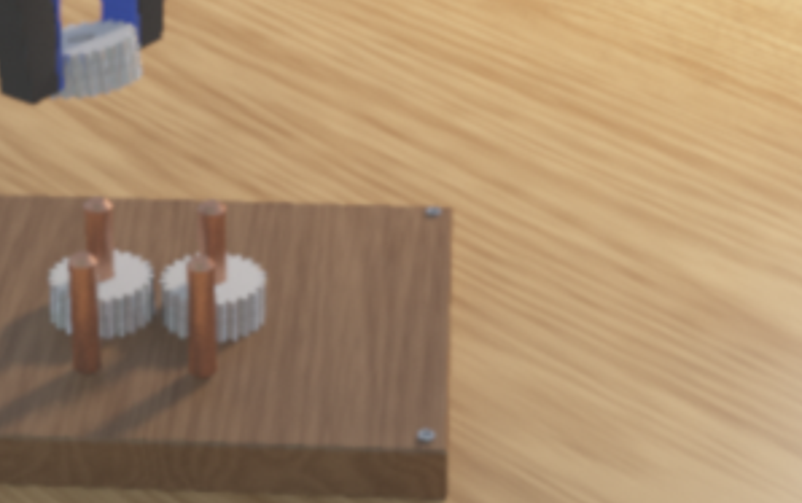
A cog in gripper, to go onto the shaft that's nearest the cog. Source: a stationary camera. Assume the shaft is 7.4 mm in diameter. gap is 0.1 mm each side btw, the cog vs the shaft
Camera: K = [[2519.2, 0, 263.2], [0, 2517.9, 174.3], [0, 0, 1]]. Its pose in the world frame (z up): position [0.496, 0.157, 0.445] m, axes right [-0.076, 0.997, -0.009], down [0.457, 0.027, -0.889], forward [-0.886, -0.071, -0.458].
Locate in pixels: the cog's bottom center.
x=89, y=80
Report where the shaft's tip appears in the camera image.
x=97, y=200
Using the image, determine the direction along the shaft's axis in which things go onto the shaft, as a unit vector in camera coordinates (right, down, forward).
[0.01, 0.89, 0.46]
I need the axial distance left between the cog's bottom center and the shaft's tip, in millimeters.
34
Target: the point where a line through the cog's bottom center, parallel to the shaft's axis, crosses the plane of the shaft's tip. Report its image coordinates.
x=94, y=198
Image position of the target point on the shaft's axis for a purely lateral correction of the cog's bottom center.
x=92, y=82
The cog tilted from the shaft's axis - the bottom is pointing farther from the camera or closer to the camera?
Closer
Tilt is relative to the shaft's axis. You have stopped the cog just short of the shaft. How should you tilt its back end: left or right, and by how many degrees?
Right, 7°
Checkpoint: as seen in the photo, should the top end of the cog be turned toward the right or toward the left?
right
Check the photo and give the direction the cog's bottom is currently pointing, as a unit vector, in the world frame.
[0.11, 0.14, -0.98]
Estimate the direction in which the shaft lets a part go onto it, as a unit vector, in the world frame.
[0.00, 0.00, -1.00]
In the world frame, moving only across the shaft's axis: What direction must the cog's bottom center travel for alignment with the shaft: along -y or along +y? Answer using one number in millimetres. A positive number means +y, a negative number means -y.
+1
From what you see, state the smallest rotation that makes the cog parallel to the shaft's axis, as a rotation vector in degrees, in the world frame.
[-8, 6, 0]
